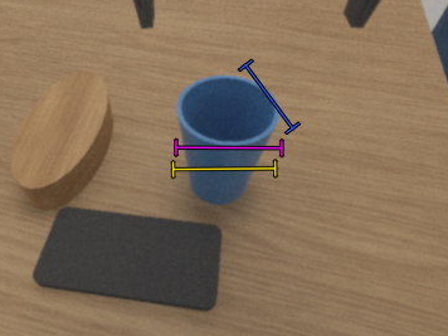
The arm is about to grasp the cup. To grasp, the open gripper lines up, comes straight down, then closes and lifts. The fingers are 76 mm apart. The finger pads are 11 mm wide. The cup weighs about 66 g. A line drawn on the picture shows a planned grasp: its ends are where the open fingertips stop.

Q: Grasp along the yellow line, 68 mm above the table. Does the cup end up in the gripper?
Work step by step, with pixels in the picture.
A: Open fingertips: (173, 169) and (275, 168)
Way in: clear.
The fingers overlap it by 27 mm from their tips.
They meet a corner or a slope.
That's too steep for friction to hold.
Answer: No
